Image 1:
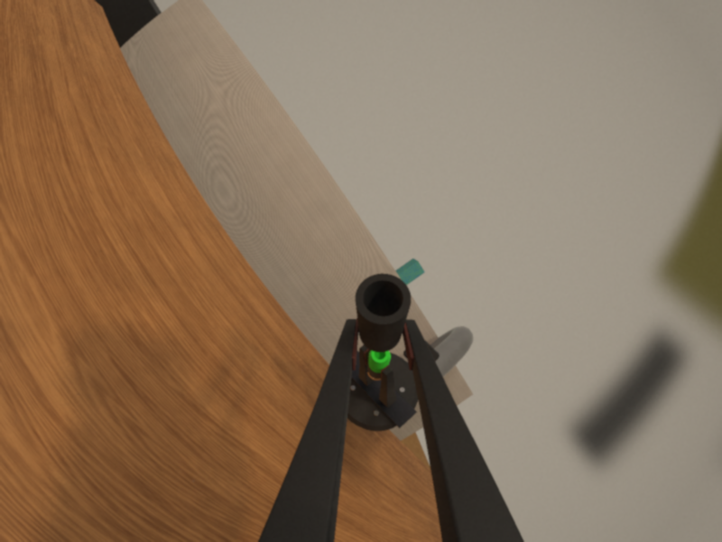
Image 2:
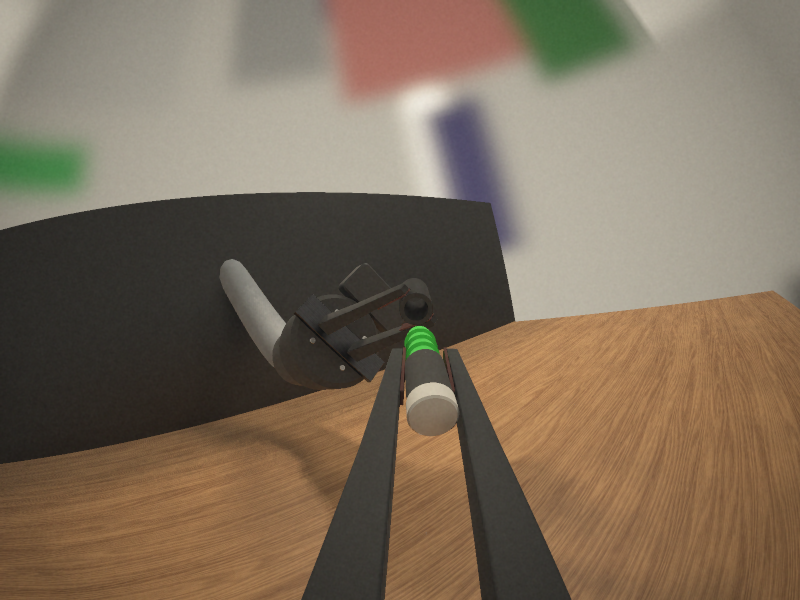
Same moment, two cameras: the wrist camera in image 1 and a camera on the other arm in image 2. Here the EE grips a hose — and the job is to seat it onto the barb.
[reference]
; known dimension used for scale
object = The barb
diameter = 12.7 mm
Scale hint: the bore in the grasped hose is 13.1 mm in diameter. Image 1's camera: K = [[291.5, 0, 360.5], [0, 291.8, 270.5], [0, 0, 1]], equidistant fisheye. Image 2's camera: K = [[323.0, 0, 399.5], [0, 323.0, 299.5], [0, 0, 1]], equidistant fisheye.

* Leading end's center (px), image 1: [380, 332]
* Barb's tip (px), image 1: [380, 354]
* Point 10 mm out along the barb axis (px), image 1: [380, 349]
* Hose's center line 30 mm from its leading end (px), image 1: [382, 303]
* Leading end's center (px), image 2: [416, 309]
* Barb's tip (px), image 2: [419, 336]
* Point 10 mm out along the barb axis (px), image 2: [417, 328]
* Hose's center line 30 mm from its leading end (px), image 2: [414, 294]
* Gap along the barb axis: 39.7 mm
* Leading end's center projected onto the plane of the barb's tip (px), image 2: [422, 338]
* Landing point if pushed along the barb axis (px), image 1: [377, 353]
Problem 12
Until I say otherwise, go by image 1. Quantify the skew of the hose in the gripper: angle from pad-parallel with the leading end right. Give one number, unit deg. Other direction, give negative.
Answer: 1
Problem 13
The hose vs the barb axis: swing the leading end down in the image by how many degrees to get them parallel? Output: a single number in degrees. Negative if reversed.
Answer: -1
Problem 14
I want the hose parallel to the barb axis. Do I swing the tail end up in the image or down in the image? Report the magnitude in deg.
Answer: Down, 1 deg
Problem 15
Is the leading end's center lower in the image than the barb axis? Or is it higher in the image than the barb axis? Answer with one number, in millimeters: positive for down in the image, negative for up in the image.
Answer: -0.4
